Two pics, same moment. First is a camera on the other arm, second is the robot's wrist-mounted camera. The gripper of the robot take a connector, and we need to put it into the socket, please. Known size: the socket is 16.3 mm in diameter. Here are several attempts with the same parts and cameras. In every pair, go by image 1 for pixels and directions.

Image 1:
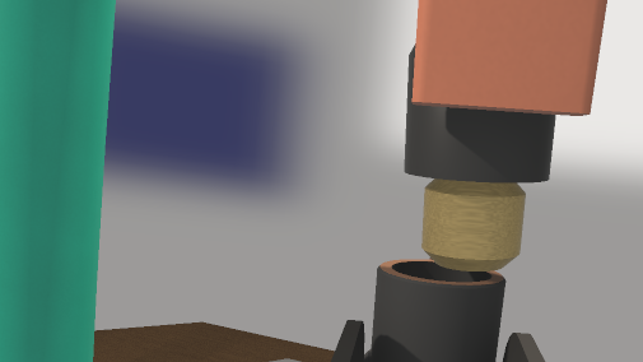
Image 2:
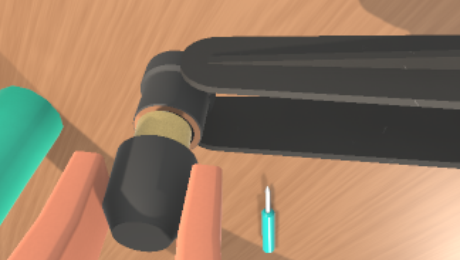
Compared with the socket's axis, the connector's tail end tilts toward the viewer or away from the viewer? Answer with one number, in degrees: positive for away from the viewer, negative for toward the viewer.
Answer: -3
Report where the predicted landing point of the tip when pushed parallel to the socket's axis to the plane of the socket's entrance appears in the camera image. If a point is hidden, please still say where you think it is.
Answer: (468, 273)

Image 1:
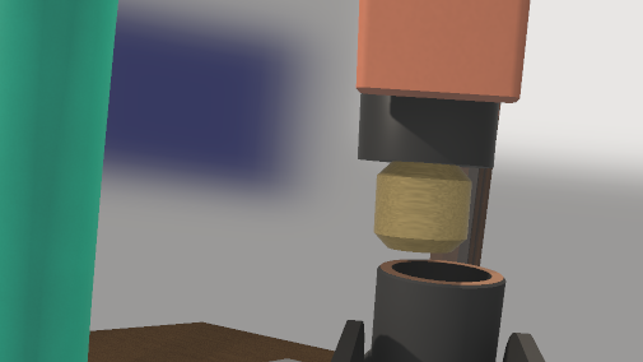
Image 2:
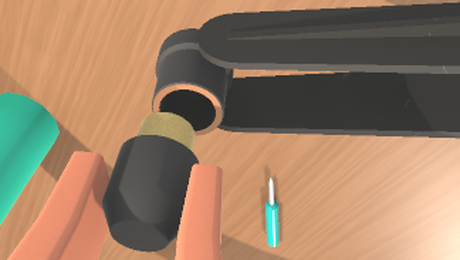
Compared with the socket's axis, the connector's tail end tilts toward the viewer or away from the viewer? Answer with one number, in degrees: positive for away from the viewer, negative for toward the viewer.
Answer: +3
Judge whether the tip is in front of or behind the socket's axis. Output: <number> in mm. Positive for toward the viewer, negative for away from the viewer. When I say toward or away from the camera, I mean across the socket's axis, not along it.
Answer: -5.1
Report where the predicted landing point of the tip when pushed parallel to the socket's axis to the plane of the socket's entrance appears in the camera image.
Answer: (418, 263)

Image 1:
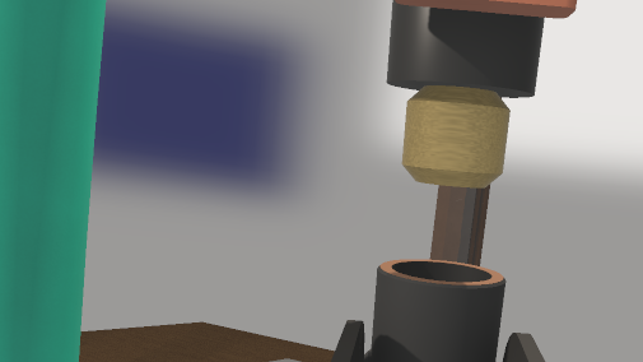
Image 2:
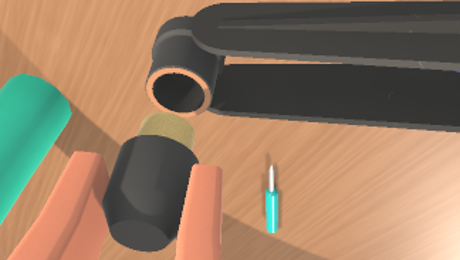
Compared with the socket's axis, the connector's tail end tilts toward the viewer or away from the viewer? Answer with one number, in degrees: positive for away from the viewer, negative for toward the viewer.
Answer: 0
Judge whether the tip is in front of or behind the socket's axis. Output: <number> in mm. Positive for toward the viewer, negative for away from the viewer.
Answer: 0.0
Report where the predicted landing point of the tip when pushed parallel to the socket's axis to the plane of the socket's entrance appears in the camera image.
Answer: (441, 271)
